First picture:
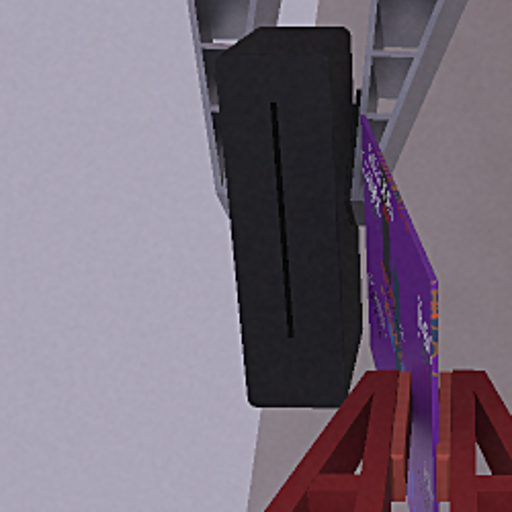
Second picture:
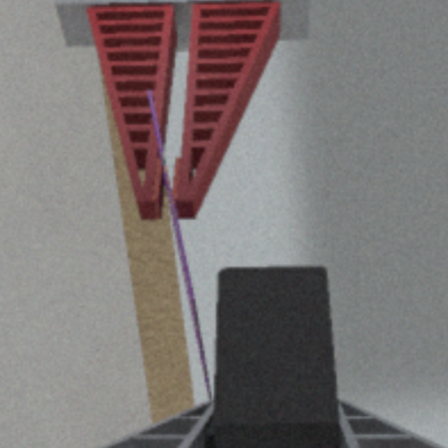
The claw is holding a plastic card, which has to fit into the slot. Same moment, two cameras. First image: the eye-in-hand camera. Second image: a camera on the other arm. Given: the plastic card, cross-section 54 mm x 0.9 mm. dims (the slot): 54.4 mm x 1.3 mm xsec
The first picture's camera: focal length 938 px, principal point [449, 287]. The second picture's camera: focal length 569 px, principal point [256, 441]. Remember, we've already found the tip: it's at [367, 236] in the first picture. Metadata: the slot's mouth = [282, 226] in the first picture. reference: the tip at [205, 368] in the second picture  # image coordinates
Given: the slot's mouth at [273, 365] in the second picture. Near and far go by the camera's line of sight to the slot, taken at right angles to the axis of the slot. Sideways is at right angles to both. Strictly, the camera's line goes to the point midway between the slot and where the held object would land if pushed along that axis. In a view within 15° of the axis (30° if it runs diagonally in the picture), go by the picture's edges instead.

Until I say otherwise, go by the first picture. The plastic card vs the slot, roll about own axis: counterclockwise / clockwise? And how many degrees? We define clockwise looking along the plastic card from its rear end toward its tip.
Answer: 0 degrees
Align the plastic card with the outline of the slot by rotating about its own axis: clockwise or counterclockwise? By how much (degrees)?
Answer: 0 degrees
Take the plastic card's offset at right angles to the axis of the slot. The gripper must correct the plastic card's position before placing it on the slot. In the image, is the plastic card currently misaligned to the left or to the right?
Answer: To the right
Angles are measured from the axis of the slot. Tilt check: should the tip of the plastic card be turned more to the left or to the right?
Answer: right
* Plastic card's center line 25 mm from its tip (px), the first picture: [381, 282]
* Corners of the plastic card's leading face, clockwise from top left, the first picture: [360, 120], [365, 120], [373, 340], [369, 340]
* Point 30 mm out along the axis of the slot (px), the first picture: [254, 280]
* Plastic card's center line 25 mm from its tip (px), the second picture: [191, 301]
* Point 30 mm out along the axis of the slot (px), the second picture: [271, 281]
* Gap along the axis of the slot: 0.7 mm
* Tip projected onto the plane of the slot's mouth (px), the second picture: [205, 370]
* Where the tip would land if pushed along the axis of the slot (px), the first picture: [367, 235]
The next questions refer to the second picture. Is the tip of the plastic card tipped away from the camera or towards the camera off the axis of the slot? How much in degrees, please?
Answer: 2 degrees towards
